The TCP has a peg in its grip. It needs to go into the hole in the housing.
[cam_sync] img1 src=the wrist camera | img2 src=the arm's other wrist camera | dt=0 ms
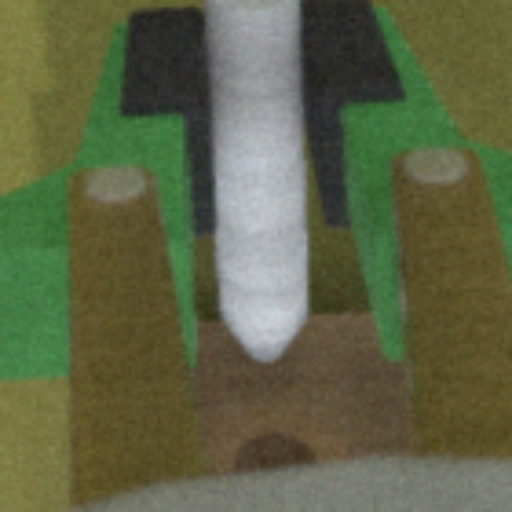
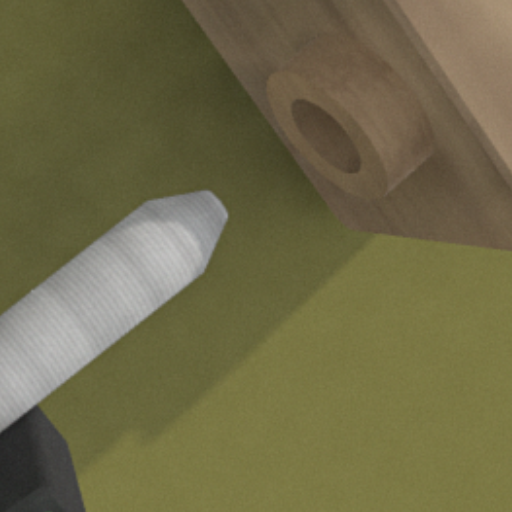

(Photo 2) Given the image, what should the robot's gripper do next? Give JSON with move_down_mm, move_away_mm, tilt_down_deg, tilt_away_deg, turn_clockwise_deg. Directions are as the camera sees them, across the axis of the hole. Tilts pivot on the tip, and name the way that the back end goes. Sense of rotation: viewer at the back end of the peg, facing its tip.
{"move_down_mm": 2.0, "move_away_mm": -6.0, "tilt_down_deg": 2, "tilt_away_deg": -3, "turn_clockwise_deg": 0}

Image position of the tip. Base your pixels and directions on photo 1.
[265, 348]

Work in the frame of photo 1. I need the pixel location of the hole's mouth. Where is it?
[275, 472]

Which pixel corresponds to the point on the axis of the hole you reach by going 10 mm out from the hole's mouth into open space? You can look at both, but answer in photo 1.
[271, 406]

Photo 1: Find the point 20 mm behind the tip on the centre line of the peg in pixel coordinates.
[259, 199]

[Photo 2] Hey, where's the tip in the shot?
[216, 203]

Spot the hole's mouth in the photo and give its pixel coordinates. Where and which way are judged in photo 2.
[325, 136]

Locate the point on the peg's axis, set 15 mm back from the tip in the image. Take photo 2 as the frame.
[105, 291]

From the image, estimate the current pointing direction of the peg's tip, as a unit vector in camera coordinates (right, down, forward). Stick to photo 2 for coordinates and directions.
[0.79, -0.61, 0.06]

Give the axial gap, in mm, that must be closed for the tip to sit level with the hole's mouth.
11.4 mm

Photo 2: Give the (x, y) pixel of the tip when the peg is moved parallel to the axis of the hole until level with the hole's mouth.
[296, 136]

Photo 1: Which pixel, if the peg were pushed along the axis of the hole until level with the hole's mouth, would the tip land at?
[270, 422]

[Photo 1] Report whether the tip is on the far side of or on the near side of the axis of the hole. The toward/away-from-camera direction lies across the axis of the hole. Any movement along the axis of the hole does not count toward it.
far side

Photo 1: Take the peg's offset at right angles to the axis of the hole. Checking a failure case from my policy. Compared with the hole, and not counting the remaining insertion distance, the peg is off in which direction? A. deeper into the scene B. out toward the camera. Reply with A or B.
A
